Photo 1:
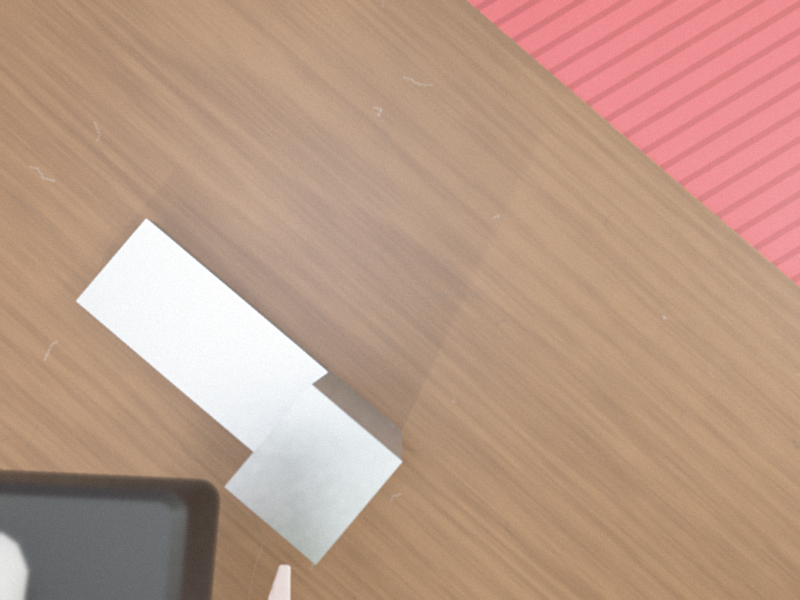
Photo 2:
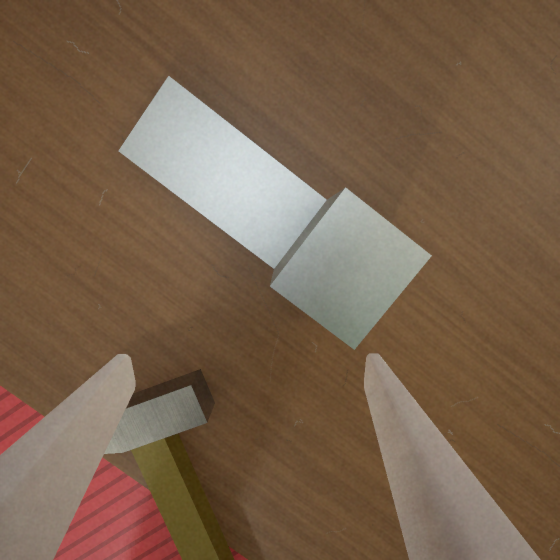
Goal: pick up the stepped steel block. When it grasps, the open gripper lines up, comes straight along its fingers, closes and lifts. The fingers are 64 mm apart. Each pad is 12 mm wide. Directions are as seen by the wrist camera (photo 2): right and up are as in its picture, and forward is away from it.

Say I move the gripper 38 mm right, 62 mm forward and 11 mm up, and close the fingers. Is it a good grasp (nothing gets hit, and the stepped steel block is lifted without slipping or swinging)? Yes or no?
No
